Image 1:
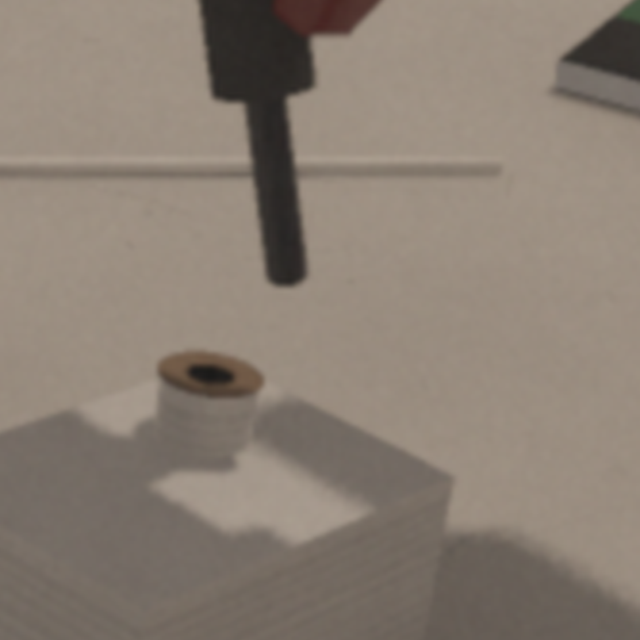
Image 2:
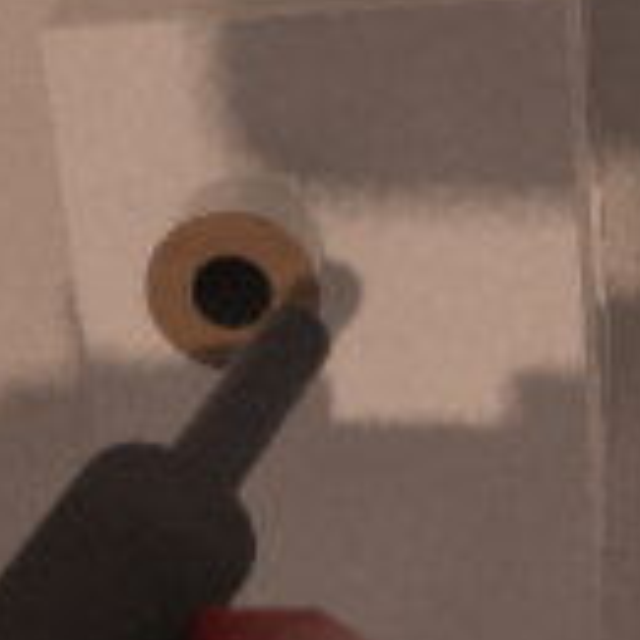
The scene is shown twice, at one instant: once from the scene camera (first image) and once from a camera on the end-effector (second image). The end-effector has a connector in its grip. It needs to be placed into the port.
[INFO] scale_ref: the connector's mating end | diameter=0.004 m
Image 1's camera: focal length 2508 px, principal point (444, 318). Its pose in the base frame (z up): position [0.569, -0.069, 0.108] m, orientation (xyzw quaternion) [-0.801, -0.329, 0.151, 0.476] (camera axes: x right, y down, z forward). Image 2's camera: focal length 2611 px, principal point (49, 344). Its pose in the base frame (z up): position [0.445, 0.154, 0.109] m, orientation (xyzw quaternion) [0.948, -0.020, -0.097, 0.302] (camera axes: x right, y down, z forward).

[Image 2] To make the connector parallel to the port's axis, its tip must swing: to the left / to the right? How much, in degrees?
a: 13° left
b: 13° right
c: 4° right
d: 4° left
a
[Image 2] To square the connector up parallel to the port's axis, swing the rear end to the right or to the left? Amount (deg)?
13° right
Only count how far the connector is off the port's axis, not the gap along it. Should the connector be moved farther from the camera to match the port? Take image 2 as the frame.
Yes
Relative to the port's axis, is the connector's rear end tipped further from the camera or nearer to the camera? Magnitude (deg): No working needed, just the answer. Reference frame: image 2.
11° further
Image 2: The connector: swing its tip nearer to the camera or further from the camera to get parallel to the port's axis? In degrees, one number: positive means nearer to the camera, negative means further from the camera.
-11
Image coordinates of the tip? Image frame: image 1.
(288, 283)
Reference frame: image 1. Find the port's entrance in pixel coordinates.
(210, 374)
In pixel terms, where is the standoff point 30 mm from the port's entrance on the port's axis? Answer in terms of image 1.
(256, 69)
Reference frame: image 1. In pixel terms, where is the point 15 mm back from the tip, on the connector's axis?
(268, 123)
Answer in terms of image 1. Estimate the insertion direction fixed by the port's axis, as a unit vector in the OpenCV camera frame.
[-0.17, 0.91, 0.38]
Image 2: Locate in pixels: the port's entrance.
(231, 292)
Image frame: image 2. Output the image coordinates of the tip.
(300, 332)
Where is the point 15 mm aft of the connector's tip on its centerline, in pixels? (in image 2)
(188, 490)
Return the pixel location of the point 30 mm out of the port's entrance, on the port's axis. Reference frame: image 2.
(146, 557)
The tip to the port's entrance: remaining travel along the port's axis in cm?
1.09 cm
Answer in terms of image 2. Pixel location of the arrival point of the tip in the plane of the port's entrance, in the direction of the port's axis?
(321, 249)
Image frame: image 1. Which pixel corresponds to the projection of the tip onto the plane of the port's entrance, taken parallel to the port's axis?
(271, 390)
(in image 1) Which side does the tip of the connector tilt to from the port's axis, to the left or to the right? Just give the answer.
Right
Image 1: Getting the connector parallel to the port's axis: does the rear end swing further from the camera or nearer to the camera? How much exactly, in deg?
5° nearer
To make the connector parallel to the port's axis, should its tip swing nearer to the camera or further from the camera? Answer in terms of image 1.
Further
